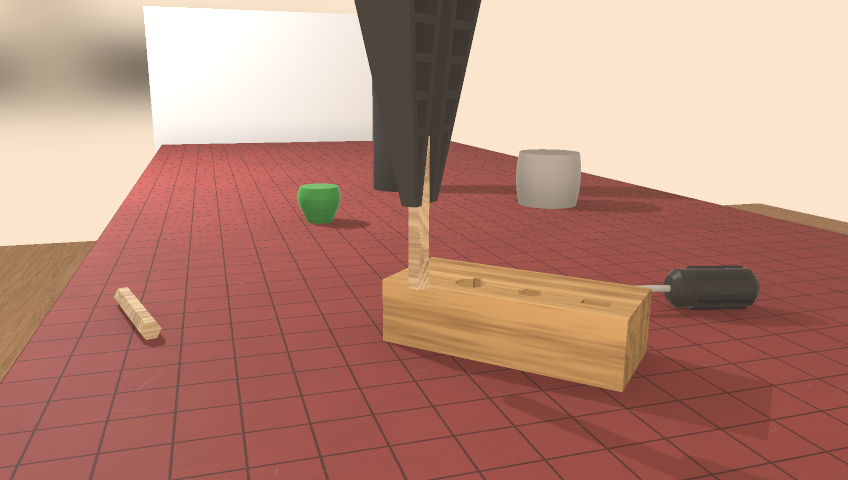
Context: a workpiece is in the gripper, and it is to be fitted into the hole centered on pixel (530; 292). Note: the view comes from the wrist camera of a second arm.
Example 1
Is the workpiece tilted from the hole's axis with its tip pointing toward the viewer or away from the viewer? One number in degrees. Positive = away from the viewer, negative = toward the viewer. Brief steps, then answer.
If it were straight, the workpiece would be seen about 73° from end-on
It's seen about 73° from end-on
Its upper end leans 73 - 73 = 0°
=> 0
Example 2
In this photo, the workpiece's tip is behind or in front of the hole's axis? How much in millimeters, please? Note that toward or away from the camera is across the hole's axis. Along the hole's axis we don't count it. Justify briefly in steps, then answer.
Tip at [418, 286], hole at [530, 292]
Gap along the axis ≈ 2.9 mm
Pushed straight in, it lands at [418, 294]
Its miss has a component of 5.2 px toward the viewer
Scale that way ≈ 0.81 px/mm
Offset = 5.2 / 0.81 = 6.4 mm
=> In front, 6.4 mm
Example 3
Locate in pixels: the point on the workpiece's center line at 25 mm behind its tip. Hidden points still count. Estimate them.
[418, 220]
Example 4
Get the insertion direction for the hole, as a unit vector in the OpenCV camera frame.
[-0.01, 0.97, 0.22]
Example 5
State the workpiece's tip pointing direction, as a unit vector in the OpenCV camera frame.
[-0.01, 0.97, 0.22]
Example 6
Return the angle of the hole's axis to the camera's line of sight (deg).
73 degrees
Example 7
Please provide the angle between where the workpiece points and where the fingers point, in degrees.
0 degrees
